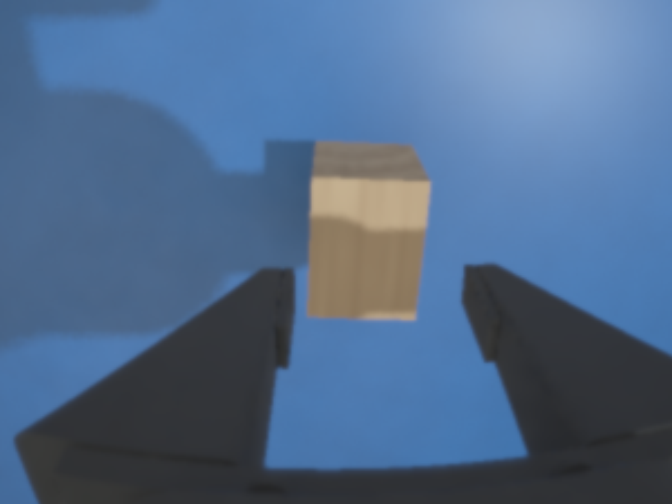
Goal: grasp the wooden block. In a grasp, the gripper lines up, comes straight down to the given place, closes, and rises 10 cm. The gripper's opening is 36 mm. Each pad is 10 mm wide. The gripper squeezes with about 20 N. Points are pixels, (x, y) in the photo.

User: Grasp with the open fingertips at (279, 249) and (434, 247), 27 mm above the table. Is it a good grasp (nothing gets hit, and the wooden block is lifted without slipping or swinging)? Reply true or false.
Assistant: true
